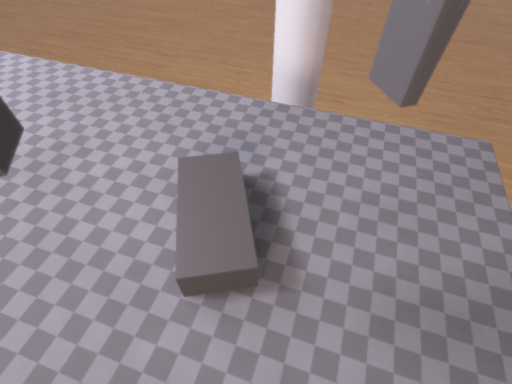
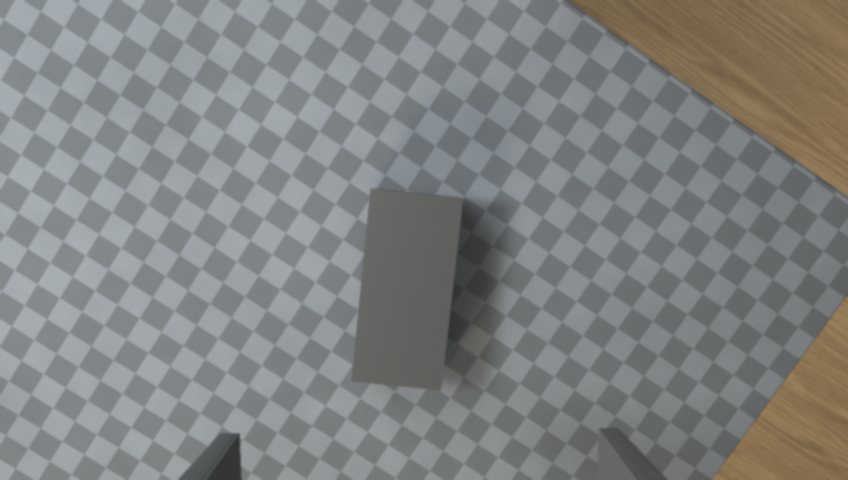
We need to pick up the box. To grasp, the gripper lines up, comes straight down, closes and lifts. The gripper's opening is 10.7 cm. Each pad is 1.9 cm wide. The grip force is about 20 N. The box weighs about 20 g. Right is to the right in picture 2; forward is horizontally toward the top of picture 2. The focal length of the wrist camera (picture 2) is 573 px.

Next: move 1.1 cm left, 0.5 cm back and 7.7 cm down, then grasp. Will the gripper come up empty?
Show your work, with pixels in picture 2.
Open fingertips: (270, 387) and (517, 384)
Their height above the table: 2.9 cm
Way in: clear.
Between the pads: nothing. They close 0.6 cm short of it.
Answer: Yes.
